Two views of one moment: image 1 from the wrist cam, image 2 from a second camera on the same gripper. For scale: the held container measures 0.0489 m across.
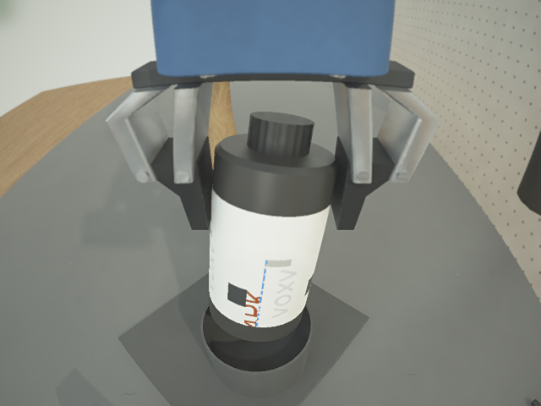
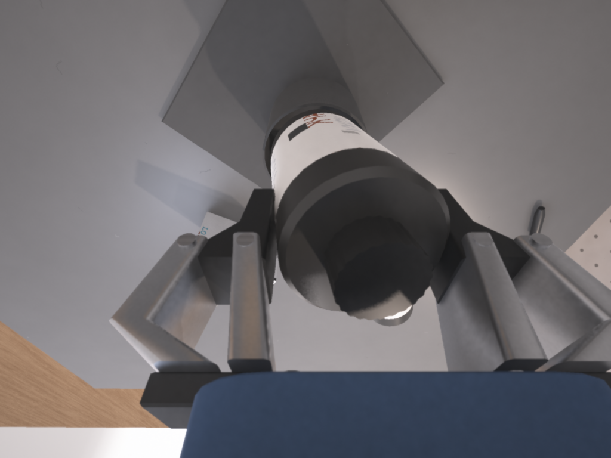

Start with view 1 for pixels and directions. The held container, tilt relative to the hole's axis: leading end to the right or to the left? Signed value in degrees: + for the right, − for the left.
-8
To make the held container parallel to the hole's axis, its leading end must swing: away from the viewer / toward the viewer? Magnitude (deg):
11 degrees away
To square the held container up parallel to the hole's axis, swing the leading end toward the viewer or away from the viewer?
Away
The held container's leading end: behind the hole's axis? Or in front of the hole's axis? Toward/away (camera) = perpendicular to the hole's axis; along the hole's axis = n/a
Behind
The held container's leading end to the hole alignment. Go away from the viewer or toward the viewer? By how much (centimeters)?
0.5 cm toward
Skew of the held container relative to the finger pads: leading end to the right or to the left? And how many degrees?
7 degrees left
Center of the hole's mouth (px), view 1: [256, 322]
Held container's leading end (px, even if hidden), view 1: [255, 308]
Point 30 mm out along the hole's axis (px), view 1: [253, 289]
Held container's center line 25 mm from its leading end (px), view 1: [260, 272]
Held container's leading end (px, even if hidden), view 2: [316, 157]
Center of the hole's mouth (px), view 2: [316, 158]
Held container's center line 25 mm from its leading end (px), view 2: [325, 174]
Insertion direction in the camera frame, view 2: [0.00, -0.68, 0.73]
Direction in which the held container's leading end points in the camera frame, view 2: [-0.13, -0.52, 0.84]
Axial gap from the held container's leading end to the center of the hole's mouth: 0.7 cm
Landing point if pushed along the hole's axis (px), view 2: [316, 151]
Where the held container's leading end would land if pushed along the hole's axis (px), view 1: [256, 315]
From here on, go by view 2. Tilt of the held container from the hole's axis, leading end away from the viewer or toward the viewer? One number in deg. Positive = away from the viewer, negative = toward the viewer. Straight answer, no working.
11
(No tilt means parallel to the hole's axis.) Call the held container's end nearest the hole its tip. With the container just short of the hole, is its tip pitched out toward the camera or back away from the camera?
Back away from the camera
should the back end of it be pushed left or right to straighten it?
left
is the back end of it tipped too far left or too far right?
right
